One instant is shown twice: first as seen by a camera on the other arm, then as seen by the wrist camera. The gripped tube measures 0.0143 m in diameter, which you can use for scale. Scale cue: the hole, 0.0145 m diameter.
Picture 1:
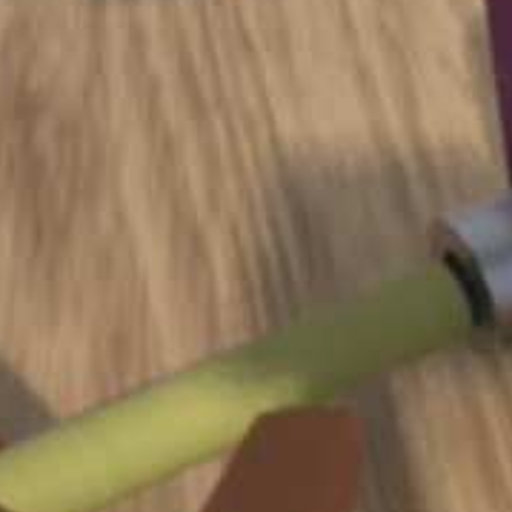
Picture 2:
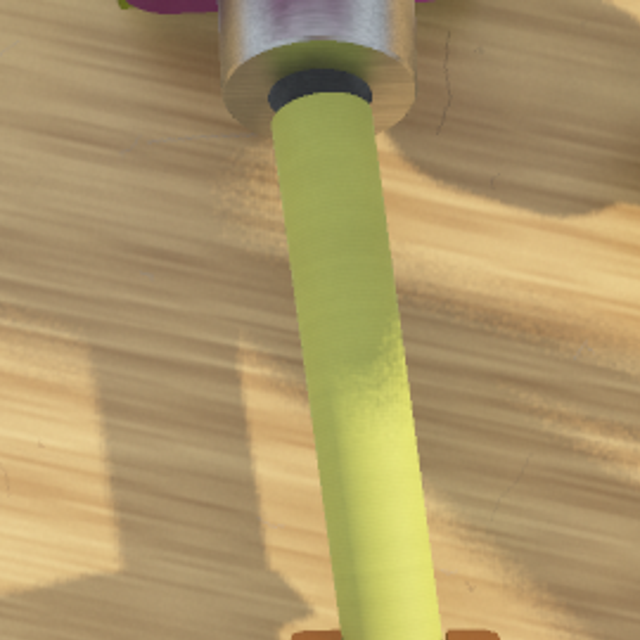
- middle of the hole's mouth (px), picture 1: (462, 289)
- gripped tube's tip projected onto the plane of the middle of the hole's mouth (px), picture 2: (321, 103)
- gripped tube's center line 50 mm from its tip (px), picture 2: (369, 475)
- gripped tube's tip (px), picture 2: (321, 120)
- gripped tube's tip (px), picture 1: (450, 299)
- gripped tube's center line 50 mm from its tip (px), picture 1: (168, 427)

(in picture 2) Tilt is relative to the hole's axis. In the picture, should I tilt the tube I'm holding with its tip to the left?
No

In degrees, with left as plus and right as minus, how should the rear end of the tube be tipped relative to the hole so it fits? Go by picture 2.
+5°

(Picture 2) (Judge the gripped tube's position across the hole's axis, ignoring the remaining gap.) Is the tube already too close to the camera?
No

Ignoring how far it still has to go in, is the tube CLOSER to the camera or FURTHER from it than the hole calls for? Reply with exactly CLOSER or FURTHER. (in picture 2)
FURTHER
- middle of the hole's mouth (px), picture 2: (320, 99)
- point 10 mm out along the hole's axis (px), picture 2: (323, 171)
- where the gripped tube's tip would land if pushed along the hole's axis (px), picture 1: (463, 294)
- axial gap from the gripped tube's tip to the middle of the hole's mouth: 2.4 mm
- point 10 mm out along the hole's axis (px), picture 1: (408, 309)

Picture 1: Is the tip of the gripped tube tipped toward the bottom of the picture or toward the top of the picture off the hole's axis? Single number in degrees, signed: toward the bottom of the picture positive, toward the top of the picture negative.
-4

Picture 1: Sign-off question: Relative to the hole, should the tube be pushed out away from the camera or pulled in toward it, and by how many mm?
In toward the camera, 0.6 mm

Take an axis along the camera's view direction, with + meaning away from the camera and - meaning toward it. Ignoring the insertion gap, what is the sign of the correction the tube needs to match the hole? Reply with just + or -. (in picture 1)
-

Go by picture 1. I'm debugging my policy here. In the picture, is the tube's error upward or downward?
Downward
